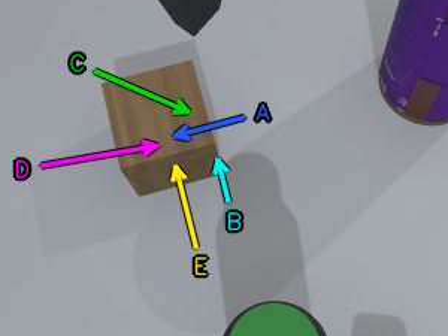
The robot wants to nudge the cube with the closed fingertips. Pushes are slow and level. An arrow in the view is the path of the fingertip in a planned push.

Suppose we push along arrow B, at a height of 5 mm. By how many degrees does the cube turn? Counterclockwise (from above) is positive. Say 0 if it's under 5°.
22
